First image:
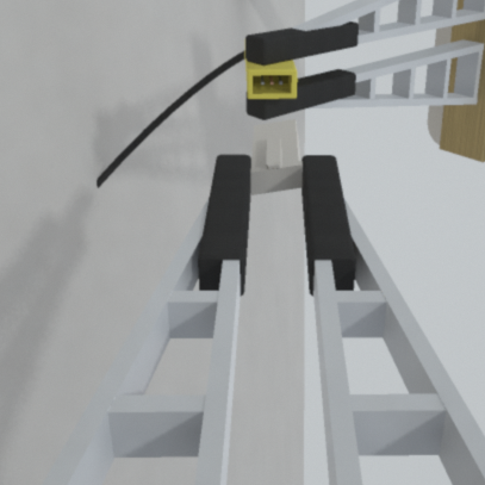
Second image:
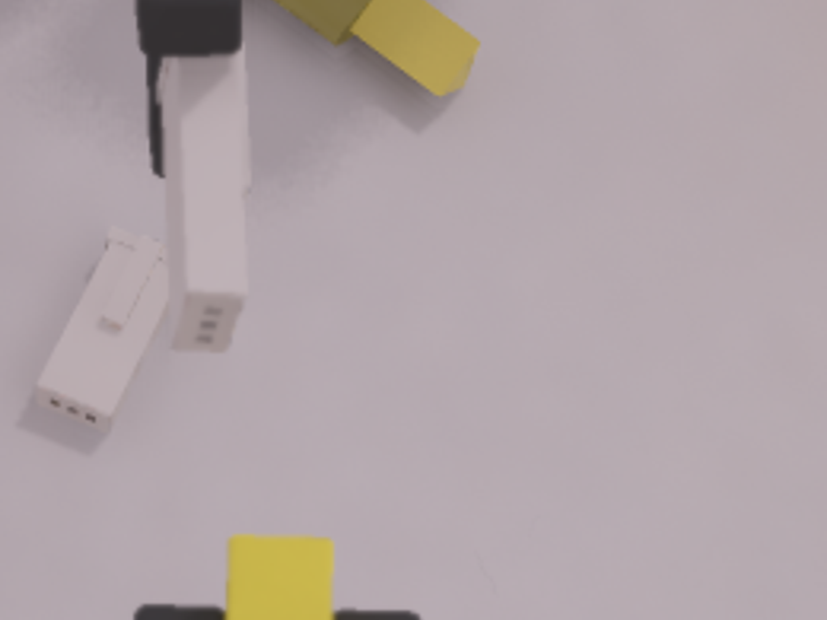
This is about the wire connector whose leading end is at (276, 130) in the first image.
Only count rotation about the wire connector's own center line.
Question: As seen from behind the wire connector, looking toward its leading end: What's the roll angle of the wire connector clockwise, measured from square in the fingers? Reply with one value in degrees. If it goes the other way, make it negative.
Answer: -10
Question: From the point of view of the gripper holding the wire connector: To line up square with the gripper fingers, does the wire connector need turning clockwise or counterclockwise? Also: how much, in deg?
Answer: 10° clockwise
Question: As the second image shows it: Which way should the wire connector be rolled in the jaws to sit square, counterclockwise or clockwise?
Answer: Counterclockwise
